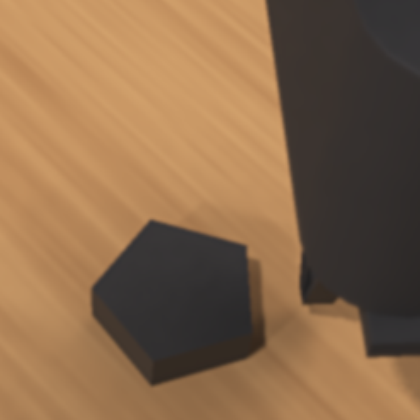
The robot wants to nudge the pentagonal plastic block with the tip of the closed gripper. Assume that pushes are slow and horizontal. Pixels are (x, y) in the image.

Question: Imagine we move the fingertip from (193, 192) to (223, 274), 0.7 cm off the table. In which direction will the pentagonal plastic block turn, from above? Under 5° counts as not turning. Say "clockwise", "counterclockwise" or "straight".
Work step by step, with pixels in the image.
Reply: In the image, it goes mostly down.
The center of mass is at (177, 301).
The push's line passes right of the center of mass.
Pushing down, right of the center of mass, turns it clockwise.
Answer: clockwise
